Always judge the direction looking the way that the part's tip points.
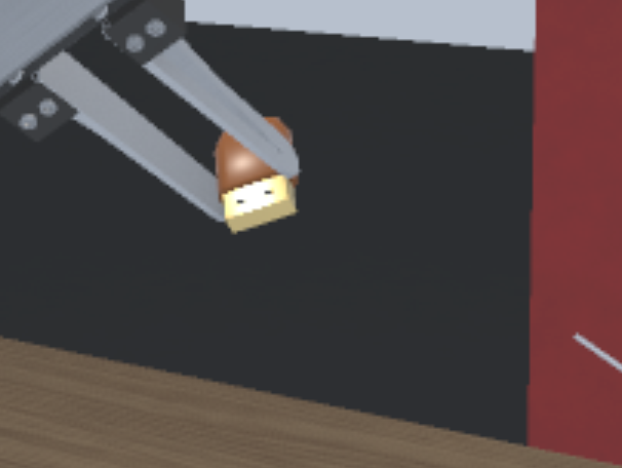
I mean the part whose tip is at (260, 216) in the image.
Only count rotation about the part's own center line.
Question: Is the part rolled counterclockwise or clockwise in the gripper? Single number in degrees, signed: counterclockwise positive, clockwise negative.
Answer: 18
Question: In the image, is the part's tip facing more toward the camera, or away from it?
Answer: Toward
